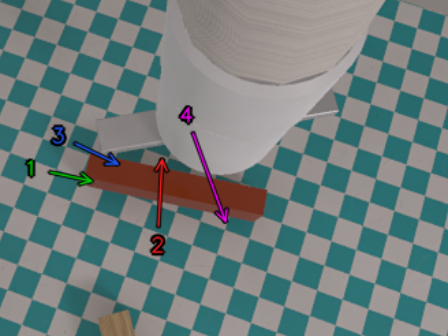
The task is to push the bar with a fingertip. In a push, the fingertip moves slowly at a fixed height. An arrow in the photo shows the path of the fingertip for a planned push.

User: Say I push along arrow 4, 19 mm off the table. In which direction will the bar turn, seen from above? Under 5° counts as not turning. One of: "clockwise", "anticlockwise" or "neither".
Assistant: clockwise

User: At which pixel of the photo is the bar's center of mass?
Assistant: (174, 188)

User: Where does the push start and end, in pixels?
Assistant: From (192, 132) to (225, 221)
